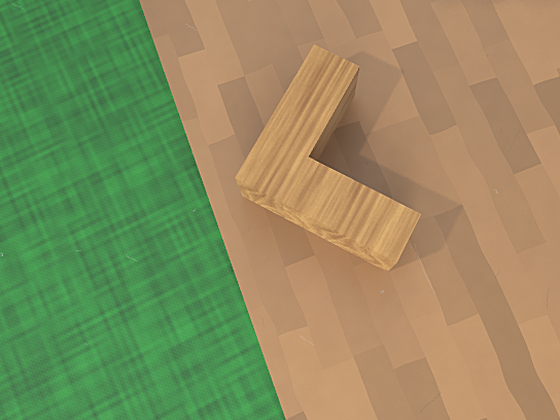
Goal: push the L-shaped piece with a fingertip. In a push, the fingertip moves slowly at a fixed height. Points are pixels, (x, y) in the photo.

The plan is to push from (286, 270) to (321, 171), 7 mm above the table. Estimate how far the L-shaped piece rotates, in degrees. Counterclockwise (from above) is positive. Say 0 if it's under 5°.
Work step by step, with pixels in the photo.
In the photo, it goes mostly up.
The center of mass is at (320, 168). Projected to the push's height, it's at (320, 173).
The push's line passes through the center of mass.
Pushing up, through the center of mass, slides it with almost no turn.
Answer: 0
